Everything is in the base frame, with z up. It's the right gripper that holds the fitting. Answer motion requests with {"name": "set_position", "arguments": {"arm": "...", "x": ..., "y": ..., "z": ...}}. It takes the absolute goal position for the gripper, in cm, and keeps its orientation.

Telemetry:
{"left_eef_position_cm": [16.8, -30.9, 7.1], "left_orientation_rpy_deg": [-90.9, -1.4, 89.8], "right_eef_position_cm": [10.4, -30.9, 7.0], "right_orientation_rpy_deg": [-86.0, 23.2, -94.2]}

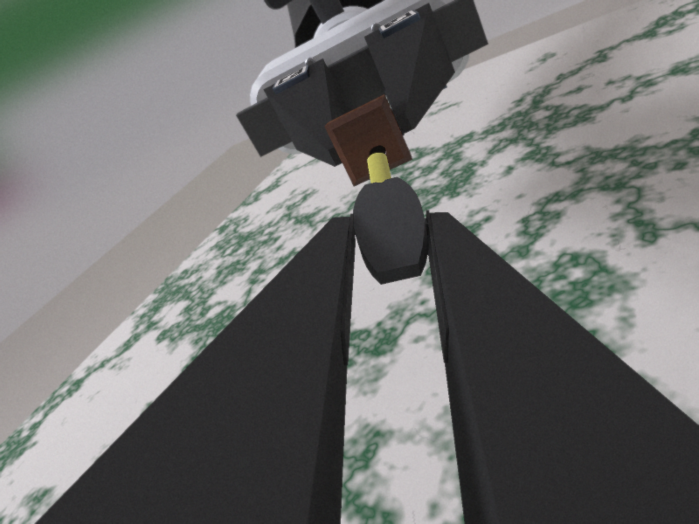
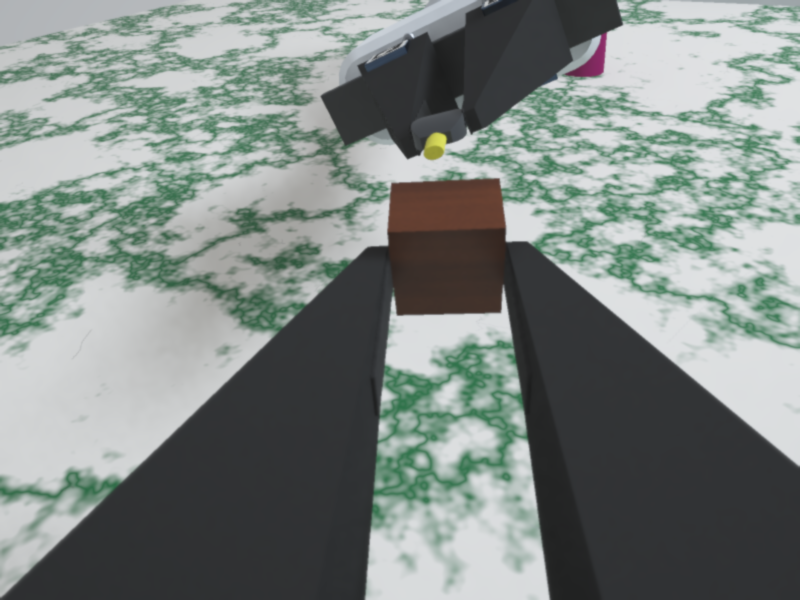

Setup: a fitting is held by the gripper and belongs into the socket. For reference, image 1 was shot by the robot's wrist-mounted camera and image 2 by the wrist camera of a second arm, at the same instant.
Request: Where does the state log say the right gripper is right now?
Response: [10.4, -30.9, 7.0]
